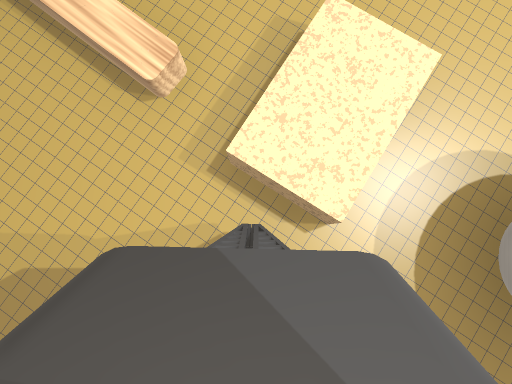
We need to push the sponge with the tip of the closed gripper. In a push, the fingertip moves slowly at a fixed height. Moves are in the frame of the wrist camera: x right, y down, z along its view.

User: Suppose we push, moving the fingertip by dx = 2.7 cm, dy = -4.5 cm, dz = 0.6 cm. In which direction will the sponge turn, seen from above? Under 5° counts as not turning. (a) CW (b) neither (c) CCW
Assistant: b
